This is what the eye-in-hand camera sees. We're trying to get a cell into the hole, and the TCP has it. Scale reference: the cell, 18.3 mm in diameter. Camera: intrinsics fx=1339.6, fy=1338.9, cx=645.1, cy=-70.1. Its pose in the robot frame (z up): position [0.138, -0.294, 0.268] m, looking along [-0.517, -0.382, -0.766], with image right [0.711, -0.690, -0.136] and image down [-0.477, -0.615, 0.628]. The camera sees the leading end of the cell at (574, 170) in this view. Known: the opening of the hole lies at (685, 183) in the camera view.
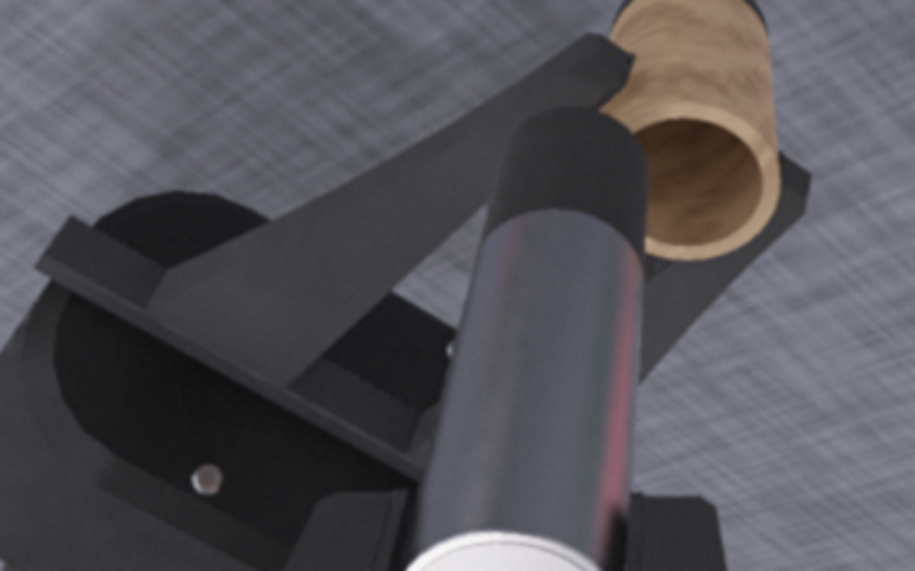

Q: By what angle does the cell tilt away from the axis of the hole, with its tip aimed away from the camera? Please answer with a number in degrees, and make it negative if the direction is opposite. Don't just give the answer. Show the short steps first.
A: If it were straight, the cell would be seen about 35° from end-on
It's seen about 32° from end-on
Its rear end leans 35 - 32 = 3° towards the camera, so its tip points away from the camera
Answer: 3

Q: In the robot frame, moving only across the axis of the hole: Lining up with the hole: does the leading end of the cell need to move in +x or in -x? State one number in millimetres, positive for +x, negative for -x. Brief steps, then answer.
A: Move right ≈ 13.8 mm, along [0.67, -0.74, -0.07]
Move away from the camera ≈ 3.7 mm, along [-0.71, -0.66, 0.26]
x: 13.8 × 0.67 + 3.7 × -0.71 = 6.6 mm
Answer: 6.6

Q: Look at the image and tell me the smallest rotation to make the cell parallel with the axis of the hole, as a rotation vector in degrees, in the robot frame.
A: [2, -3, 0]

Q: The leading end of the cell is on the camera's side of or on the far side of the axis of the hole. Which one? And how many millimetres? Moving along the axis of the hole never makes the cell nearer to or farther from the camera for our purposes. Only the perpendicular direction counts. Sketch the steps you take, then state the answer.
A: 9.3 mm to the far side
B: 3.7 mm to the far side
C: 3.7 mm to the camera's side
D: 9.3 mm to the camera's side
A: Tip at (574, 170), hole at (685, 183)
Gap along the axis ≈ 4.6 mm
Pushed straight in, it lands at (578, 149)
Its miss has a component of 24.4 px towards the camera
Scale that way ≈ 6.63 px/mm
Offset = 24.4 / 6.63 = 3.7 mm
Answer: C

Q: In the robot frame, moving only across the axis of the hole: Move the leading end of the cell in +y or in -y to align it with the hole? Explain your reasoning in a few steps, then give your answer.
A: Move right ≈ 13.8 mm, along [0.67, -0.74, -0.07]
Move away from the camera ≈ 3.7 mm, along [-0.71, -0.66, 0.26]
y: 13.8 × -0.74 + 3.7 × -0.66 = -12.7 mm
Answer: -y

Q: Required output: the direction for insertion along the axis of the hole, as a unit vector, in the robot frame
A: [-0.24, -0.12, -0.96]

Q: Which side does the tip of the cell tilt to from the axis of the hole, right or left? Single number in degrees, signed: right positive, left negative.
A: -1

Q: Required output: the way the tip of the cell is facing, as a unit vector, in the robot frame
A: [-0.28, -0.15, -0.95]
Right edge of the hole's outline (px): (762, 191)
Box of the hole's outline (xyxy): [607, 117, 763, 246]
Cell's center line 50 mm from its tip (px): (528, 478)
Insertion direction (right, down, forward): [0.04, -0.42, 0.91]
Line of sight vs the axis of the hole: 35°
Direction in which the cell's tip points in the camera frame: [0.03, -0.37, 0.93]
